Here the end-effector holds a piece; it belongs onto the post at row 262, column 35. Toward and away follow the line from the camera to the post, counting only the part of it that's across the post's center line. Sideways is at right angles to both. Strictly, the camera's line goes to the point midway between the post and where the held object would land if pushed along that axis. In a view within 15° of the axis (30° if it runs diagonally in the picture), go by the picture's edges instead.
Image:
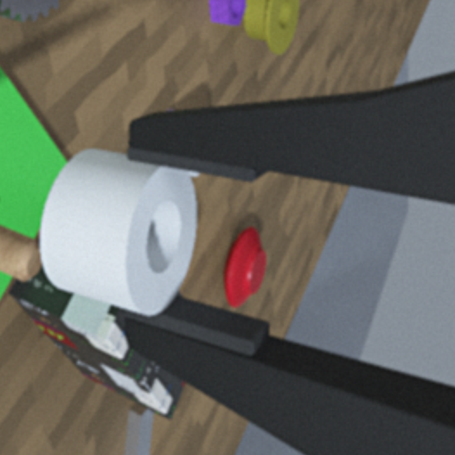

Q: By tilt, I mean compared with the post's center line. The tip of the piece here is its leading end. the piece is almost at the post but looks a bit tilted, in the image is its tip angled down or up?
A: its tip is angled down.
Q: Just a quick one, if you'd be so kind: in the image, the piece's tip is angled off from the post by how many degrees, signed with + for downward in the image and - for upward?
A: +6°
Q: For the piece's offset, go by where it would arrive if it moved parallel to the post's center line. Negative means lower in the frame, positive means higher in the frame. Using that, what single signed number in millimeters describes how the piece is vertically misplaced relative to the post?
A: +10.0 mm
